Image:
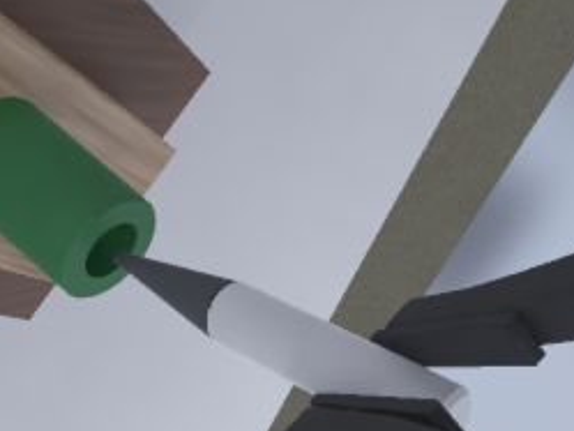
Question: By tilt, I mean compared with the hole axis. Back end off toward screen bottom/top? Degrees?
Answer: Toward screen top, 11°

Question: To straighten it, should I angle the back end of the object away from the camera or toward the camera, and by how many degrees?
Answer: Away from the camera, 18 degrees
